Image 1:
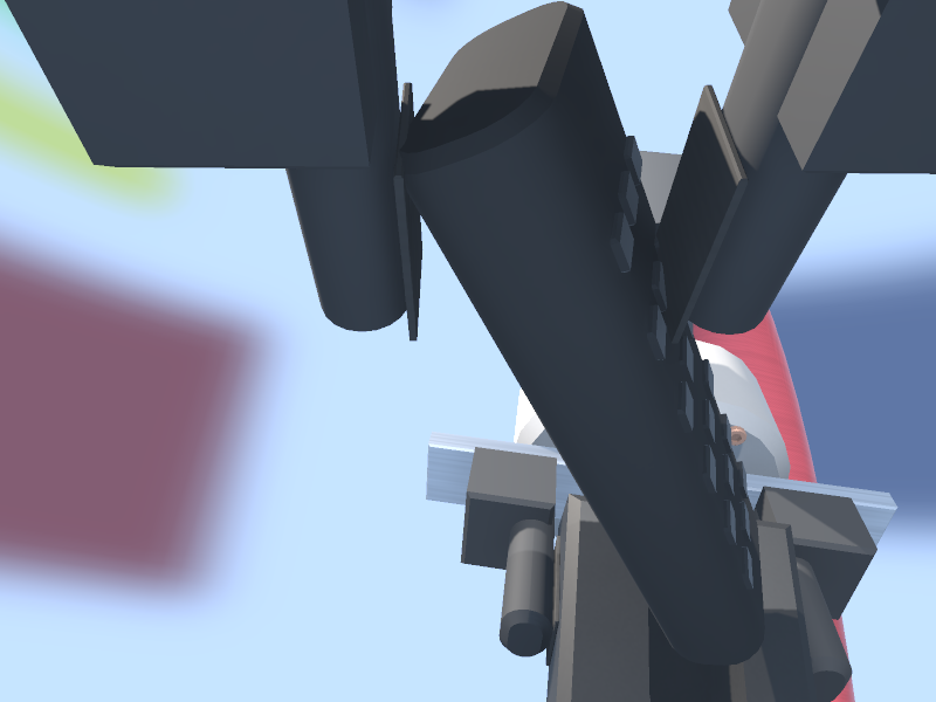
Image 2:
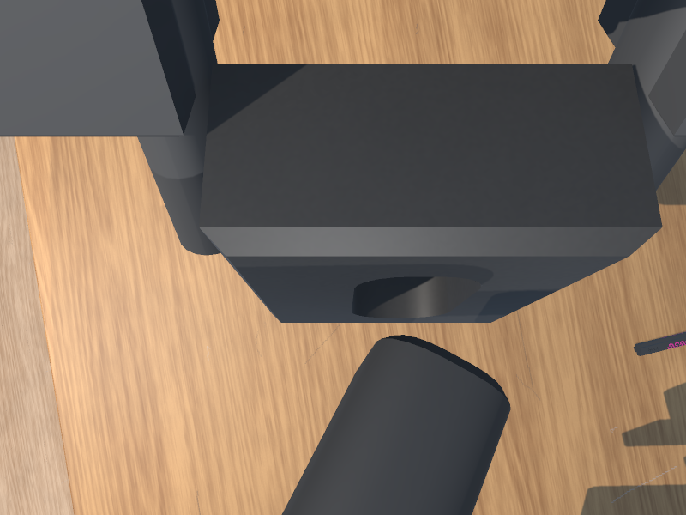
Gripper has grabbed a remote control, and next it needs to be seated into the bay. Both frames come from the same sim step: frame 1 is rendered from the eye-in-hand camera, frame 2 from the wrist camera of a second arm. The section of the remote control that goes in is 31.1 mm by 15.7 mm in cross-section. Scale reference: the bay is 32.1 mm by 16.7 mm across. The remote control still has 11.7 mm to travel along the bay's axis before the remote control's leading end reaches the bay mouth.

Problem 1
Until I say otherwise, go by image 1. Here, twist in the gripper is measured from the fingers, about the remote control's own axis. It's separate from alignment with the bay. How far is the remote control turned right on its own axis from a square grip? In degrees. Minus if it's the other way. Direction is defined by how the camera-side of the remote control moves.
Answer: -15

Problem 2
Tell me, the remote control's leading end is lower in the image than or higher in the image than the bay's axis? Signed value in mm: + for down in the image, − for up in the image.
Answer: -8.4

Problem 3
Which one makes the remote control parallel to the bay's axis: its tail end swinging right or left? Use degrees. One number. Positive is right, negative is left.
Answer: 26

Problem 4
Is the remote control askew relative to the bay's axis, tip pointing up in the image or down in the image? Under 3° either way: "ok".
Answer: Down

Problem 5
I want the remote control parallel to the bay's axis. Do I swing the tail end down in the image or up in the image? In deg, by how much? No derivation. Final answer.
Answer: Down, 13°

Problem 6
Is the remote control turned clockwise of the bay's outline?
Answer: Yes.

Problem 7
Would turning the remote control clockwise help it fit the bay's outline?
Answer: No.
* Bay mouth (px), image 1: (695, 644)
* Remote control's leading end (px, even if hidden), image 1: (714, 577)
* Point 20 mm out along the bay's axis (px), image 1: (731, 614)
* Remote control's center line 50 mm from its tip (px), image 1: (628, 385)
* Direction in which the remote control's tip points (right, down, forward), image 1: [0.44, 0.70, 0.56]
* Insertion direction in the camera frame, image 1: [-0.01, 0.60, 0.80]
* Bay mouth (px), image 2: (407, 301)
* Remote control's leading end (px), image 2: (423, 380)
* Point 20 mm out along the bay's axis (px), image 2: (413, 442)
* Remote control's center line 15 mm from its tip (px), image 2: (370, 495)
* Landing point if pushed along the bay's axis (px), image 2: (419, 289)
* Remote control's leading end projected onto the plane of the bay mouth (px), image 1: (694, 597)

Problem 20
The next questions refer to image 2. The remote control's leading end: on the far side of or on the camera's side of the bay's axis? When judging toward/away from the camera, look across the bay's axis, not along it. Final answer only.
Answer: Camera's side

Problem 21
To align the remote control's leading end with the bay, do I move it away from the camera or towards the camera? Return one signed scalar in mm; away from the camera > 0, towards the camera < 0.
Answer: 8.4
